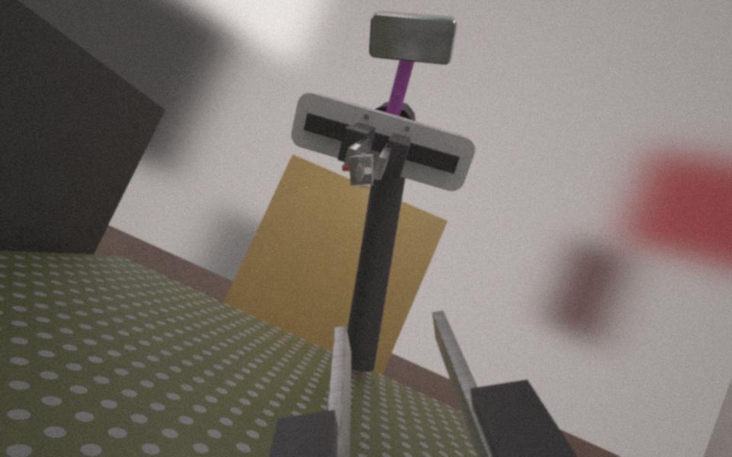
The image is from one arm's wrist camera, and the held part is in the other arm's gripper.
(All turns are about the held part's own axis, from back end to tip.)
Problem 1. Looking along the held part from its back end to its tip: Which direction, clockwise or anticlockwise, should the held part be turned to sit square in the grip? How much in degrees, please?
18 degrees anticlockwise
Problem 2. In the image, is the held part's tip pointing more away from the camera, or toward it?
toward
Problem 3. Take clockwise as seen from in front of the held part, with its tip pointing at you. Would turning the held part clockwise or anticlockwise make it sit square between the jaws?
clockwise
